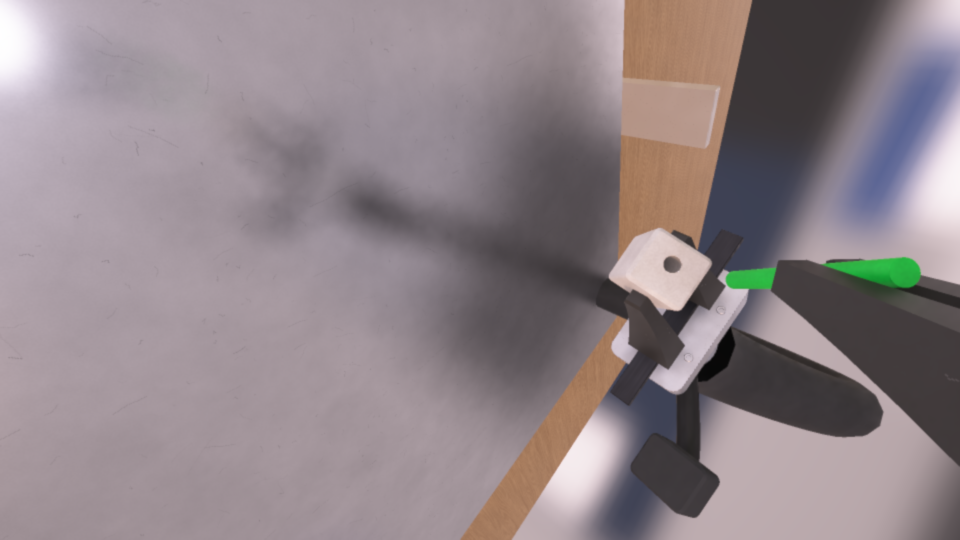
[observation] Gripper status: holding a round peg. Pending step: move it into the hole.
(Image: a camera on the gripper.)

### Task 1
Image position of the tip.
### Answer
(734, 280)
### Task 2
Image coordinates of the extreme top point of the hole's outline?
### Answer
(671, 255)
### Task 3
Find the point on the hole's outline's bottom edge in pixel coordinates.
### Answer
(673, 273)
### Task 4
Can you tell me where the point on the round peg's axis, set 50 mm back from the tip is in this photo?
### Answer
(883, 273)
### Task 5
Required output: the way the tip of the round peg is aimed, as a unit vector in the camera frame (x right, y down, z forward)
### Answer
[0.03, 0.05, 1.00]
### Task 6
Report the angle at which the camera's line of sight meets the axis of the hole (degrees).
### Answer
21.7°
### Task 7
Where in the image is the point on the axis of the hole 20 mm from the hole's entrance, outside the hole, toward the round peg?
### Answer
(695, 261)
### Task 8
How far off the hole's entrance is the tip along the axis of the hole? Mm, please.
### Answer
29.2 mm
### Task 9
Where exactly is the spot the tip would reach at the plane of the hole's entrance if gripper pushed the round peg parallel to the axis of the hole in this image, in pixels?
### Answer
(693, 281)
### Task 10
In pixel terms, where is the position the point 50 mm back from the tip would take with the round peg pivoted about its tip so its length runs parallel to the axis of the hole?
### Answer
(873, 277)
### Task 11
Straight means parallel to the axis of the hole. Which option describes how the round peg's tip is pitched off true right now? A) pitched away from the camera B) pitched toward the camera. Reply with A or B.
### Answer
B
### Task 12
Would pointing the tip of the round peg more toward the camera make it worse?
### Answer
Yes
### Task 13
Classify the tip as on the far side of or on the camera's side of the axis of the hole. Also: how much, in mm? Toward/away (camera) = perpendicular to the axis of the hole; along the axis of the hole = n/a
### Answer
far side, 7.4 mm
